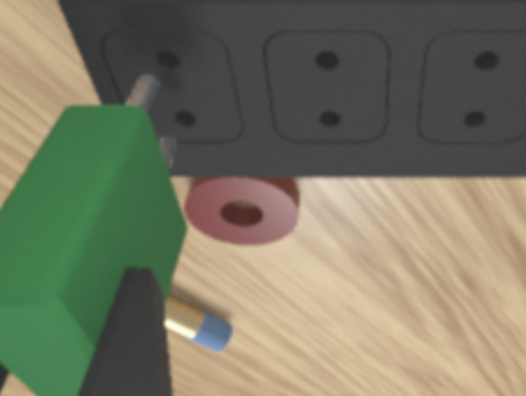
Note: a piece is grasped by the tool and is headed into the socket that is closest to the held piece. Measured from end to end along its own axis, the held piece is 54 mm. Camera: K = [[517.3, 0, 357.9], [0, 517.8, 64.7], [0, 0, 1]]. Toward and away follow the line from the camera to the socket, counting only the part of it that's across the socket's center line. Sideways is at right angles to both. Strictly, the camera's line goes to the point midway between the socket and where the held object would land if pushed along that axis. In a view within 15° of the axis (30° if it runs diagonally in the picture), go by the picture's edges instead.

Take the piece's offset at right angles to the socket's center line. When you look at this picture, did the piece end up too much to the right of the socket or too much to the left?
left
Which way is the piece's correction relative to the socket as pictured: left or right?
Right
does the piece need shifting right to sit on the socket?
yes
